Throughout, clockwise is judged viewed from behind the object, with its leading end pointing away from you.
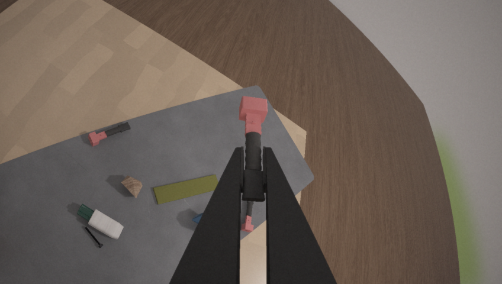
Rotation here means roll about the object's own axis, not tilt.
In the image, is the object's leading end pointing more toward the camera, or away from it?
Away

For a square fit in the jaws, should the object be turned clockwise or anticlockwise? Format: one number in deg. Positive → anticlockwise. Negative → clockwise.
12

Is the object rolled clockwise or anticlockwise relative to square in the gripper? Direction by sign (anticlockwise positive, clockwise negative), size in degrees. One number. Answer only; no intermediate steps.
-12
